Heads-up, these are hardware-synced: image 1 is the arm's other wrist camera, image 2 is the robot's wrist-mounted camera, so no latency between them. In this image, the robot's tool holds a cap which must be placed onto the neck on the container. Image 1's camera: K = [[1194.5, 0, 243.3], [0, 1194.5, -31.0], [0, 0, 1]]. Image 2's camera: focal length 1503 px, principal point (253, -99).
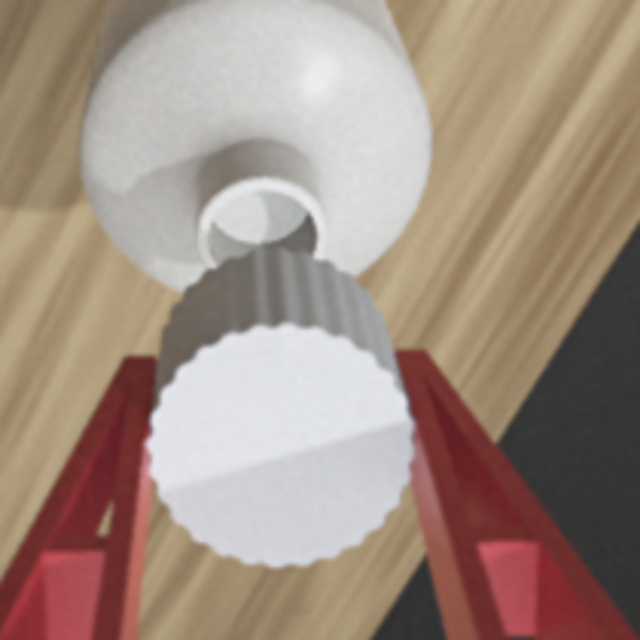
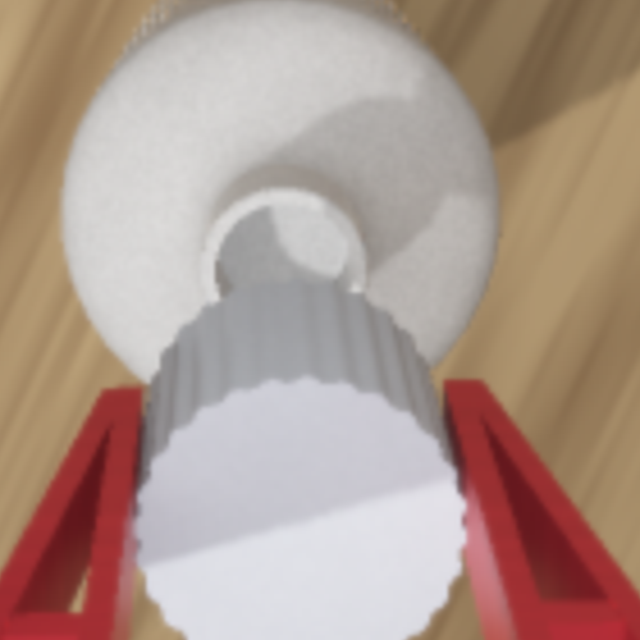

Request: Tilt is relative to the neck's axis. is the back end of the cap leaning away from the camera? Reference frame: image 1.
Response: no
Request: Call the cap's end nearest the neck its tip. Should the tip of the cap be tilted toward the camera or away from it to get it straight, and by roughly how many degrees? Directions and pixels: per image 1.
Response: Toward the camera, 8°
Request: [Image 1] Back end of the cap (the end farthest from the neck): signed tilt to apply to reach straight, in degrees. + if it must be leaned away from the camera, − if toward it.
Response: 8°
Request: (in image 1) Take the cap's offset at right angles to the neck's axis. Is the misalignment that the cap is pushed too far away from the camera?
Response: No
